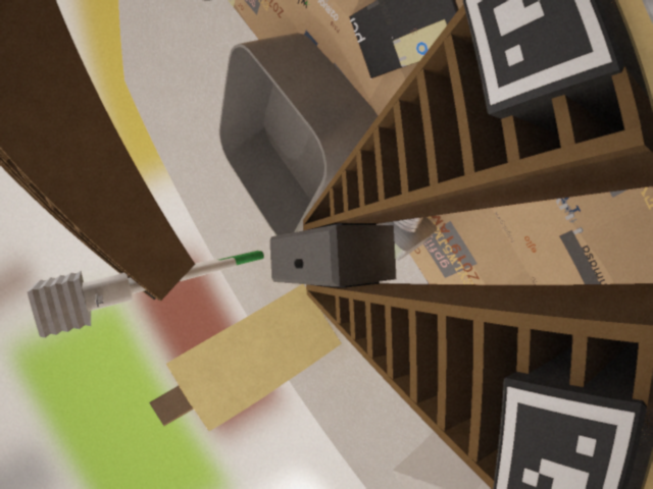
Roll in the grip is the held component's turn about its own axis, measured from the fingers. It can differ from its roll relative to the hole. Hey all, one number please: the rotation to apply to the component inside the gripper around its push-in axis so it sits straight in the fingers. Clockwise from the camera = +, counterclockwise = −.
-10°
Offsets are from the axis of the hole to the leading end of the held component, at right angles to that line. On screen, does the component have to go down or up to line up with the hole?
Down
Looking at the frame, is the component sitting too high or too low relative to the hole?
Too high
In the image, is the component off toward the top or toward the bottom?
Top
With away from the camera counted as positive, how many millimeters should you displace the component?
2 mm
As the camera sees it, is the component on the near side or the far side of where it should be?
the near side
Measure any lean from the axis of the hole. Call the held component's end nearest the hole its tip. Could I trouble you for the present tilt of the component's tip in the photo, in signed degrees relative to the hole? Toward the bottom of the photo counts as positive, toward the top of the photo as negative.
-10°
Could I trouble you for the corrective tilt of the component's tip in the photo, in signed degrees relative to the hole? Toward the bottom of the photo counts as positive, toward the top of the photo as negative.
+10°
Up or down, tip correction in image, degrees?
Down 10°
